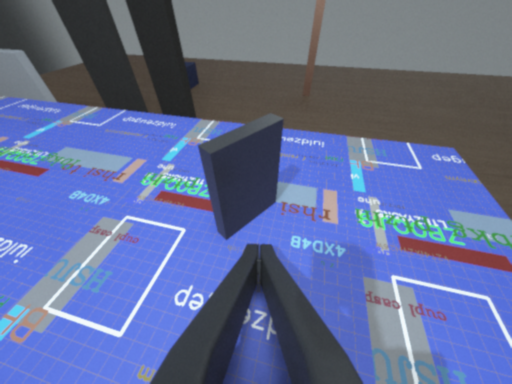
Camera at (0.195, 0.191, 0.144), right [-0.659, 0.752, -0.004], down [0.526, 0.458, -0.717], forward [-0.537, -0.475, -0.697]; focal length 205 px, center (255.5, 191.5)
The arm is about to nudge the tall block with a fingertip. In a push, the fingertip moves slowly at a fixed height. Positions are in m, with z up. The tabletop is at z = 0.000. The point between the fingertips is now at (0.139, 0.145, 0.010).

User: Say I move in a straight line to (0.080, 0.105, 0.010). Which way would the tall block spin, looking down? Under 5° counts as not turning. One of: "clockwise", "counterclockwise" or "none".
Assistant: counterclockwise
